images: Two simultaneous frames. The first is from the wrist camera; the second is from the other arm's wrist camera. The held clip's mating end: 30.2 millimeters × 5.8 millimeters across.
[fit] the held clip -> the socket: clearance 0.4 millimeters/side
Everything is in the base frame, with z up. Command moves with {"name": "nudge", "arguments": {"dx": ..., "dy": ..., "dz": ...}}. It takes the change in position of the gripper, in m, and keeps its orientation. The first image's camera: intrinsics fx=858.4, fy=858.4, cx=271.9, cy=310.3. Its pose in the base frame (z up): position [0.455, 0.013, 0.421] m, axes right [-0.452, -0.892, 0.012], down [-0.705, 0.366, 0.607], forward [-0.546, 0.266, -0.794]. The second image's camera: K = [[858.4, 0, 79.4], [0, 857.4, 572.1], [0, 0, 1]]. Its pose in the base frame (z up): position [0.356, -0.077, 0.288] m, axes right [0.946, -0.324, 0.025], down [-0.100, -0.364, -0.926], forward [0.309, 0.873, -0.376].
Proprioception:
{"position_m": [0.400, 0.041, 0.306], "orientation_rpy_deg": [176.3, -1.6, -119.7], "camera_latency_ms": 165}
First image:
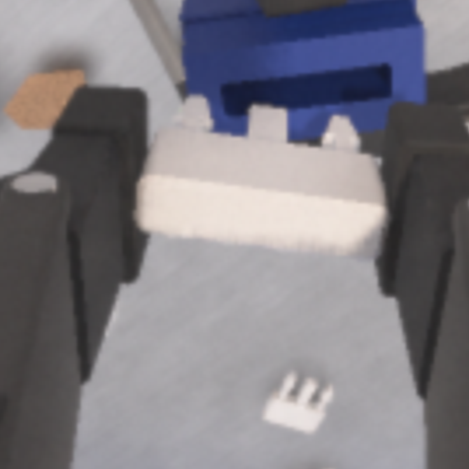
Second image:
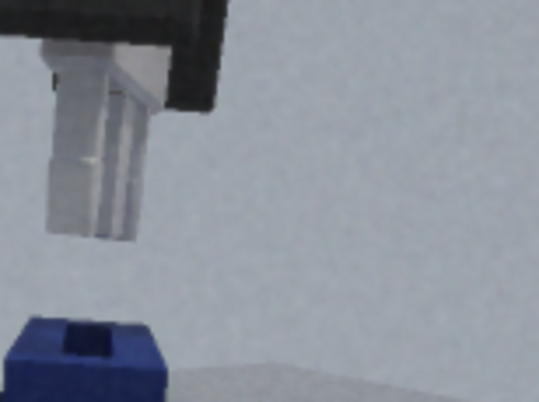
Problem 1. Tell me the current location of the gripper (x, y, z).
[0.400, 0.041, 0.306]
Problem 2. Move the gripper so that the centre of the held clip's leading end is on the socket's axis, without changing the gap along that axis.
{"name": "nudge", "arguments": {"dx": -0.003, "dy": -0.007, "dz": 0.000}}
